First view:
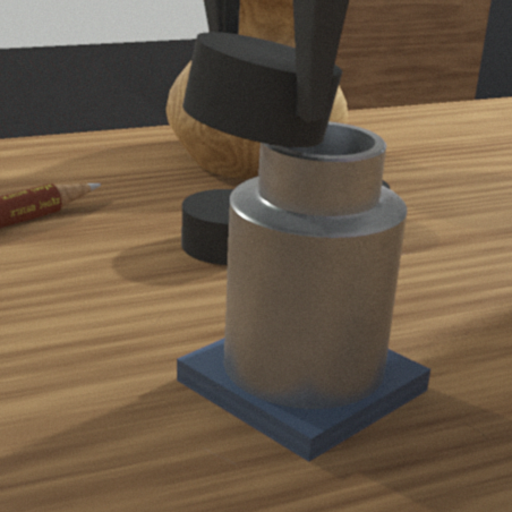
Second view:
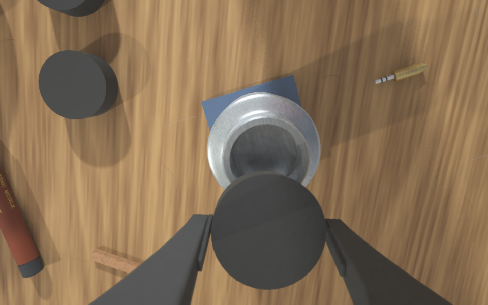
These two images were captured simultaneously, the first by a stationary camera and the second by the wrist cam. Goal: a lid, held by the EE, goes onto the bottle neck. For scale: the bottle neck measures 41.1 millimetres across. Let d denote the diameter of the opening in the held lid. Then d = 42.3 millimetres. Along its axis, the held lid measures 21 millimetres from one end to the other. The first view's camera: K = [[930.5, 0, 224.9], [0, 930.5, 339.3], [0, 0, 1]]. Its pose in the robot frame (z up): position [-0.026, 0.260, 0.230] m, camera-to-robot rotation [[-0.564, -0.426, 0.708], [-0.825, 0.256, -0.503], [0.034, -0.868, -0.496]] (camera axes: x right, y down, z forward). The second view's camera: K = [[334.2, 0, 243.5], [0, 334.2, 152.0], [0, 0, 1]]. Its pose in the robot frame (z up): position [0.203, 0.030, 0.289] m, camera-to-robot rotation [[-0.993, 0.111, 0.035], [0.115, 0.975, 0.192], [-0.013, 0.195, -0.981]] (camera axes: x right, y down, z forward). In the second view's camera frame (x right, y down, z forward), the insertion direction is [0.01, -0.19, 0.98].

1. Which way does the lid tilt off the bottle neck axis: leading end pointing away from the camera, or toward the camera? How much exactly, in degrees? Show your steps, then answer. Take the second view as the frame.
Leading end at (263, 220)
20 mm back along its center line: (268, 231)
If it were straight, that would be at (265, 240)
The difference has a component of 8.3 px toward the camera
At about 2.36 px/mm, that's 8.3 / 2.36 = 3.5 mm
Its back end leans asin(3.5 / 20) = 10° that way, so its leading end points away from the camera
Answer: away, 10 degrees
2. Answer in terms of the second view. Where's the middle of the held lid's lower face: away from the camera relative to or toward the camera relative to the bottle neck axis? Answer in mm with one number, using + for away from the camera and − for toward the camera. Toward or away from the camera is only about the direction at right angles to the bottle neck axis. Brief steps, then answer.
The second view: leading end at (263, 220), bottle neck at (265, 160)
The first view: leading end at (253, 122), bottle neck at (323, 138)
Let g be the gap along the axis, d the offset away from the second view's camera, and s the offset to the right in the second view
s ≈ -5.4 mm
In the second view it looks 26.3 mm out along the axis: 0.22 g + 0.97 d + 0.08 s = 26.3
In the first view it looks 3.6 mm out along the axis: 0.96 g - 0.2 d - 0.21 s = 3.6
Solving: g = 7.9 mm, d = 25.8 mm
Answer: 25.8
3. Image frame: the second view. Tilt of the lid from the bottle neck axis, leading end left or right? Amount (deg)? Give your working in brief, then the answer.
Leading end at (263, 220)
20 mm back along its center line: (268, 231)
If it were straight, that would be at (265, 240)
The difference has a component of 4.2 px right
At about 2.53 px/mm, that's 4.2 / 2.53 = 1.7 mm
Its back end leans asin(1.7 / 20) = 5° that way, so its leading end points left
Answer: left, 5 degrees
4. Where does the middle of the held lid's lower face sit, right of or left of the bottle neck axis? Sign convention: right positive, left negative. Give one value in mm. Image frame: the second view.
-5.4
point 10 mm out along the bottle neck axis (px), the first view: (326, 108)
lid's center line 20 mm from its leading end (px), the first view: (268, 57)
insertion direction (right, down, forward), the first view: [-0.03, 0.87, 0.50]
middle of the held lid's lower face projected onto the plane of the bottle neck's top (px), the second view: (262, 213)
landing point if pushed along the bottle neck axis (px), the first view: (252, 147)
